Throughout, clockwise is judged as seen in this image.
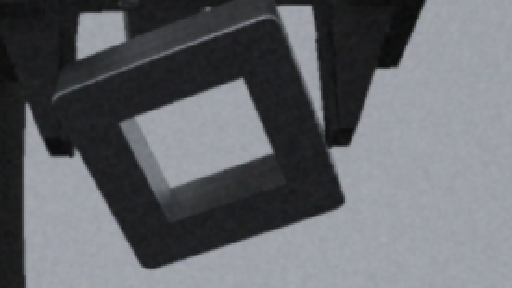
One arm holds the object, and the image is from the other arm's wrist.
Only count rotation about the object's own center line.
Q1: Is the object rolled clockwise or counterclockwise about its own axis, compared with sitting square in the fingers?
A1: counterclockwise
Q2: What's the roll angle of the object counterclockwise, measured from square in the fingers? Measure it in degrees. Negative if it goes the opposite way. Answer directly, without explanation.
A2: 20
